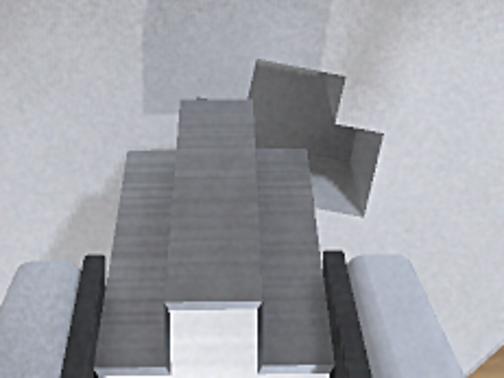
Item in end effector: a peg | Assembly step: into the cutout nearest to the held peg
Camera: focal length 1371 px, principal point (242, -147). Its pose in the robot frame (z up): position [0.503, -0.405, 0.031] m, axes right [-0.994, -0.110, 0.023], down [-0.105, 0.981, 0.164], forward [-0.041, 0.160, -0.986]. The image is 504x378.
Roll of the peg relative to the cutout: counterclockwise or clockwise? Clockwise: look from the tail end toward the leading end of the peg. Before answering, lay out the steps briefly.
Across its leading end, its midline runs from (132, 181) to (302, 179)
Matched to the cutout, that would run from (134, 164) to (300, 196)
So it's rolled about 12° counterclockwise
Final answer: counterclockwise

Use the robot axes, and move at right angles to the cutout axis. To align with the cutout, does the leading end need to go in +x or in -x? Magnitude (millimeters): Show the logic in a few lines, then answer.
Move right ≈ 8.3 mm, along [-0.98, -0.18, 0.00]
Move away from the camera ≈ 1.6 mm, along [-0.18, 0.98, 0.00]
x: 8.3 × -0.98 + 1.6 × -0.18 = -8.4 mm
Final answer: -x, 8.4 mm

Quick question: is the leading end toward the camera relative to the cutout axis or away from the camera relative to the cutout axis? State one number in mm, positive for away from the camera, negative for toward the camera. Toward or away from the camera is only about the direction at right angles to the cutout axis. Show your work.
Leading end at (217, 180), cutout at (280, 157)
Gap along the axis ≈ 9.7 mm
Pushed straight in, it lands at (217, 151)
Its miss has a component of 11.4 px toward the camera
Scale that way ≈ 7.2 px/mm
Offset = 11.4 / 7.2 = 1.6 mm
Final answer: -1.6

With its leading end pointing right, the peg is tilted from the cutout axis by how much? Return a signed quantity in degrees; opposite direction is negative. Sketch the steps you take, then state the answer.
Leading end at (217, 180)
30 mm back along its center line: (215, 314)
If it were straight, that would be at (219, 296)
The difference has a component of 4.9 px left
At about 9.65 px/mm, that's 4.9 / 9.65 = 0.5 mm
Its tail end leans asin(0.5 / 30) = 1° that way, so its leading end points right
Final answer: 1

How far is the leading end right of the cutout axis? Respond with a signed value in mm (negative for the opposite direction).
-8.3

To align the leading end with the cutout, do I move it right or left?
right

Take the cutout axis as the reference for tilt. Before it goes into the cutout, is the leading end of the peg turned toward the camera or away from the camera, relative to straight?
toward

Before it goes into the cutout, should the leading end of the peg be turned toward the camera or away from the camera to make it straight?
away

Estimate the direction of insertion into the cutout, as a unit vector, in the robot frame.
[0.00, 0.00, -1.00]

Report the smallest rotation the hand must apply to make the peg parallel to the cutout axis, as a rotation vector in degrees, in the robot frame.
[4, 0, 0]
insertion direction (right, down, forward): [-0.02, -0.16, 0.99]
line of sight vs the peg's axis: 27°
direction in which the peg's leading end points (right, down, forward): [-0.01, -0.23, 0.97]
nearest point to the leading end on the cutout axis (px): (284, 187)
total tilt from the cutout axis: 4°
